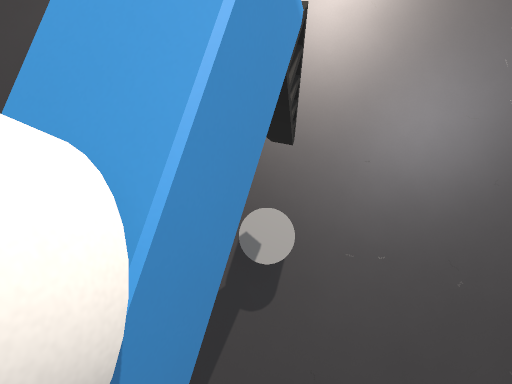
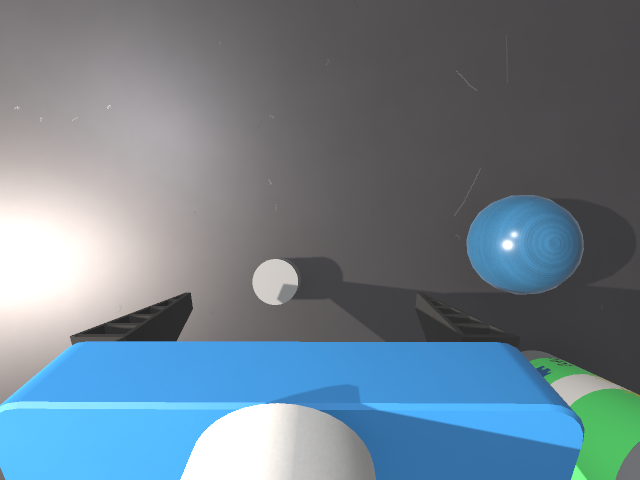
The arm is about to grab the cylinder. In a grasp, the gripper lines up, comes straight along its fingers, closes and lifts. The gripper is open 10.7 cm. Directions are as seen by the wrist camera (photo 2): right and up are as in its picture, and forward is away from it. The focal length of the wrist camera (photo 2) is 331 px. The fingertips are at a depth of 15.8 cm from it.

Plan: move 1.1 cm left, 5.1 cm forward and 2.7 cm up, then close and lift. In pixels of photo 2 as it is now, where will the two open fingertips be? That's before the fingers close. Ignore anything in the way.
(206, 243) and (375, 242)

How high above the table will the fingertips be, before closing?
0.8 cm

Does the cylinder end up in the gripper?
No

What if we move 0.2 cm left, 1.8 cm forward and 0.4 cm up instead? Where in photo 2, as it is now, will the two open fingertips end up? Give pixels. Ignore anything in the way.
(201, 287) and (402, 287)

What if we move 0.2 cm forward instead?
(193, 299) and (414, 299)

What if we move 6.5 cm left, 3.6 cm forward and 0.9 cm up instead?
(105, 274) and (287, 274)

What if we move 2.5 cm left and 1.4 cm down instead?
(139, 329) and (362, 329)

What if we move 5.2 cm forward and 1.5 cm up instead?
(223, 262) and (392, 261)

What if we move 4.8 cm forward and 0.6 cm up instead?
(221, 276) and (393, 276)
